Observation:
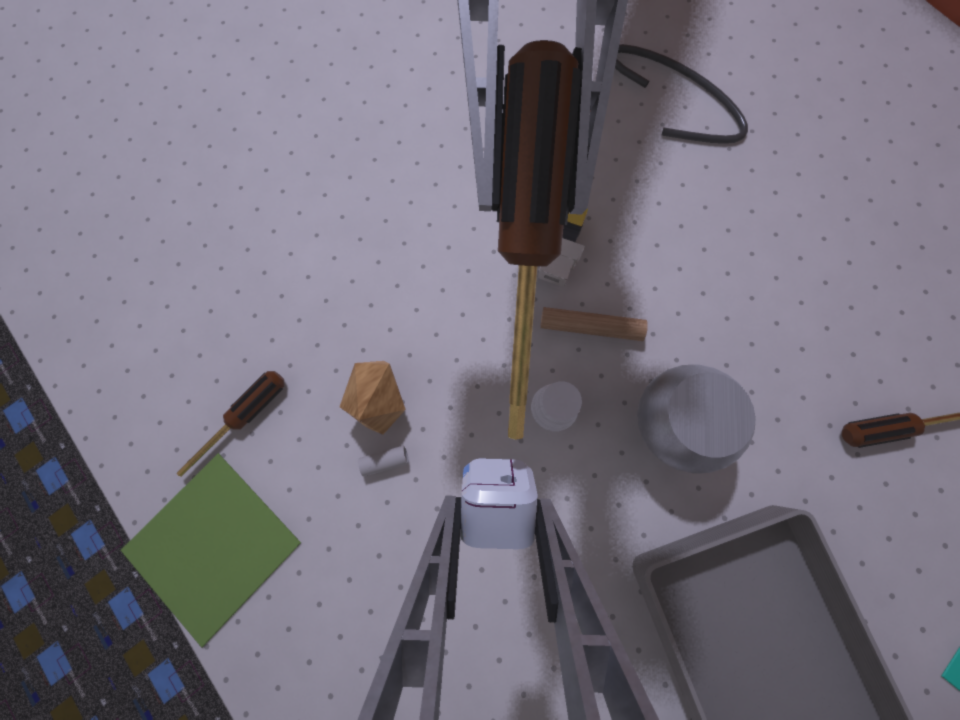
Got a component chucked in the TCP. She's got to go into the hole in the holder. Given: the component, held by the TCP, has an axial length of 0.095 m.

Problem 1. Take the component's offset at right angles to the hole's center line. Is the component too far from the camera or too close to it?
Too far from the camera, by 2.1 mm.
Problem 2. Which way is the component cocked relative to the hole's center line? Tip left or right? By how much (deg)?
1° left
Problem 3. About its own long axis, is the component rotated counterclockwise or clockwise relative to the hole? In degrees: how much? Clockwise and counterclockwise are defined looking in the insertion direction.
Hard to tell from this view: probably between 5° clockwise and 23° counterclockwise. A closer look or another angle would help.
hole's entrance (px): (508, 479)
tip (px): (515, 436)
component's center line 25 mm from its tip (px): (521, 349)
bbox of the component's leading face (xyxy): [507, 433, 522, 440]
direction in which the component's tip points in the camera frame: [-0.05, 0.97, 0.26]
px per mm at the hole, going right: 3.6
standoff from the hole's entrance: 12.0 mm
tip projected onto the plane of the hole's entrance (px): (513, 475)
